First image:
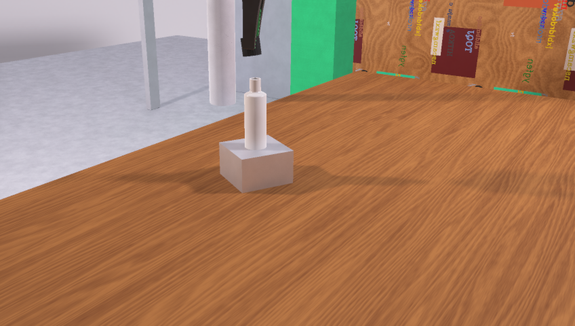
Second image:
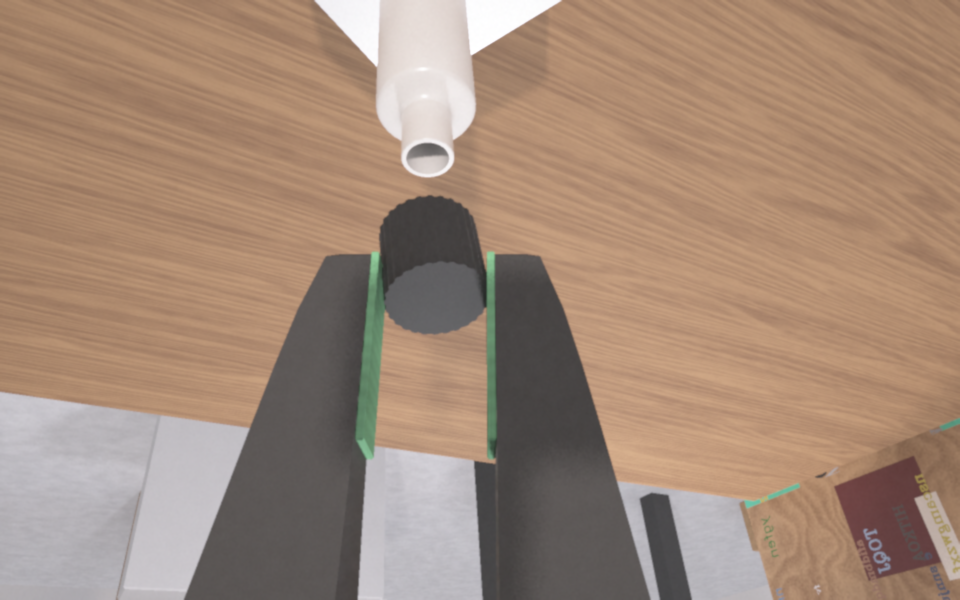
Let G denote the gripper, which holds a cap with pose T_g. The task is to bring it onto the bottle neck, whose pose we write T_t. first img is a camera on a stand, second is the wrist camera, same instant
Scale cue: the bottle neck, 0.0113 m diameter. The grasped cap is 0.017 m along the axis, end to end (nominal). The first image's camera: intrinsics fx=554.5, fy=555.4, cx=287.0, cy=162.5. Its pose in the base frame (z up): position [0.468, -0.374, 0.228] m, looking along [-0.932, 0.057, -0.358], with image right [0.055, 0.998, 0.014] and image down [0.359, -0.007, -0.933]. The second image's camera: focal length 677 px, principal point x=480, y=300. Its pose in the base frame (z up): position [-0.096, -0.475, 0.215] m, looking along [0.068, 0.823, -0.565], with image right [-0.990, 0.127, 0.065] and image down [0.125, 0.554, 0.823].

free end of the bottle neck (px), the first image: x=255, y=78
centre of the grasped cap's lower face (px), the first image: x=252, y=55
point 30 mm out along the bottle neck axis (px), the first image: x=255, y=48
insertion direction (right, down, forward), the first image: [-0.01, 0.93, 0.36]
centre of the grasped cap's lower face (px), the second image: x=427, y=233
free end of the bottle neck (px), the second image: x=427, y=158
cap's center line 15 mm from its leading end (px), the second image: x=436, y=290
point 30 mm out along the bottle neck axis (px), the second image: x=431, y=271
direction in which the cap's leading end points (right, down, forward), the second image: [-0.15, -0.73, 0.67]
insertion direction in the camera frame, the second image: [-0.07, -0.82, 0.56]
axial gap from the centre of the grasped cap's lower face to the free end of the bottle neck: 23.1 mm
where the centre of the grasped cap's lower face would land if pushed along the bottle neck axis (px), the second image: x=425, y=149
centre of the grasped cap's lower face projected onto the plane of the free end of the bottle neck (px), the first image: x=252, y=78
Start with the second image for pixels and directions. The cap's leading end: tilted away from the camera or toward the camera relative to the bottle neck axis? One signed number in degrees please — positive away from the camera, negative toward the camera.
+8
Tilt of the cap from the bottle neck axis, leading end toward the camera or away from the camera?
away
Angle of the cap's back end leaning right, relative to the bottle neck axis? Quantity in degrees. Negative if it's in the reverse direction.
+5
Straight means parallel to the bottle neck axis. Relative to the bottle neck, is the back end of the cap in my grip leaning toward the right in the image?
Yes
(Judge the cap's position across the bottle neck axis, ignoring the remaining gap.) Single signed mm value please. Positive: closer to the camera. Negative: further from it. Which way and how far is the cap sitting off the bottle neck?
2.7
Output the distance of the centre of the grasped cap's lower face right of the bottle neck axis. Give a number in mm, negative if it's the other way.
-0.4
